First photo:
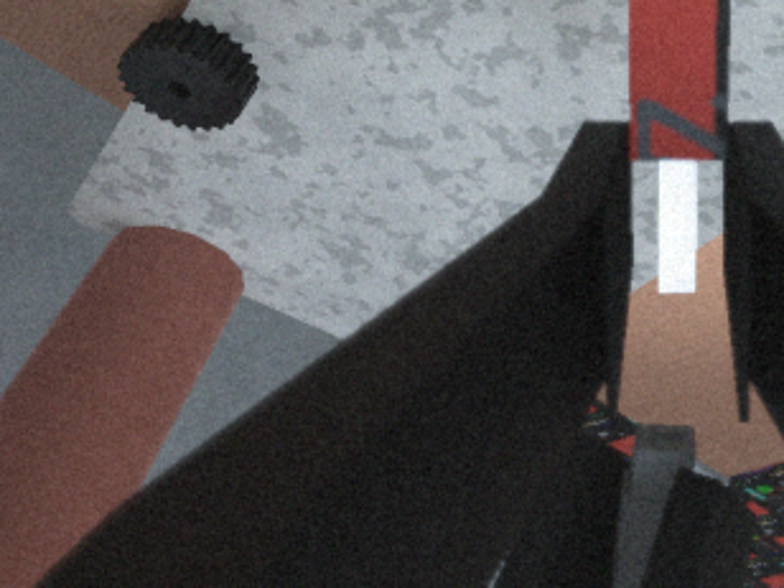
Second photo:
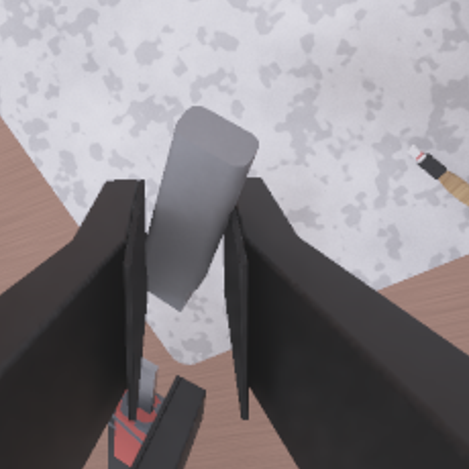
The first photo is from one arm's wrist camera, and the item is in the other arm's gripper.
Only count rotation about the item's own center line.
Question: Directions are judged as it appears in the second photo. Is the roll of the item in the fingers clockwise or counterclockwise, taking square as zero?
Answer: clockwise

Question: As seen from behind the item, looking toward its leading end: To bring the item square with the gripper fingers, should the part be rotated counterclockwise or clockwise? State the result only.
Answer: counterclockwise
